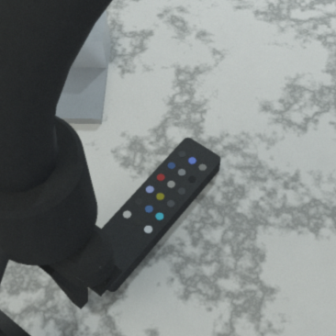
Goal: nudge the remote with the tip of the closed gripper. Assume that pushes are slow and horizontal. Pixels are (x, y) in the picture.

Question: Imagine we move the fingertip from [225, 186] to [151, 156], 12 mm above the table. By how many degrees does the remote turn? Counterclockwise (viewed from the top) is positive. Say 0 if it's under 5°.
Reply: 36
